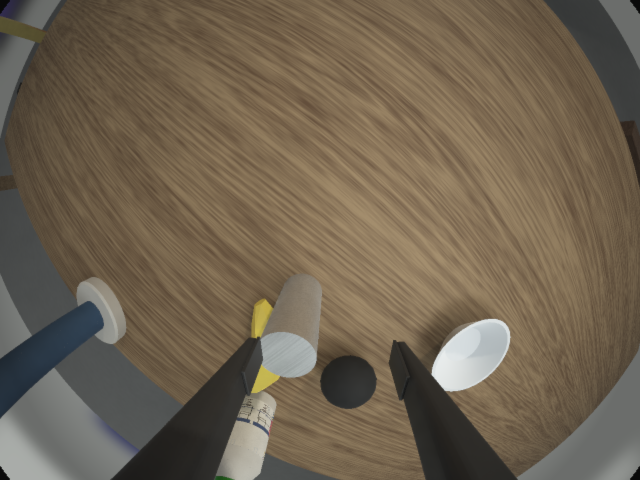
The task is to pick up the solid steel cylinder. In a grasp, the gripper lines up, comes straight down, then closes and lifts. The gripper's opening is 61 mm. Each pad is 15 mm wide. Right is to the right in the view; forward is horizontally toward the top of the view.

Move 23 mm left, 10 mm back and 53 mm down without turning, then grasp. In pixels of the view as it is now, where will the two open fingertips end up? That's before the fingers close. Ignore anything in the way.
(250, 309) and (338, 314)

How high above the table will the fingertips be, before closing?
43 mm

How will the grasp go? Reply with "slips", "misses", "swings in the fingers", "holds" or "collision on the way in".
holds

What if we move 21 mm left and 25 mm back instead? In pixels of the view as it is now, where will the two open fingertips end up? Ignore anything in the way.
(230, 377) and (343, 387)

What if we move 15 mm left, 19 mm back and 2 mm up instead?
(239, 375) and (357, 383)

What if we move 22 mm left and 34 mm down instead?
(240, 311) and (341, 316)

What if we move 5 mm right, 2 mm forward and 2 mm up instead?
(271, 347) and (402, 349)
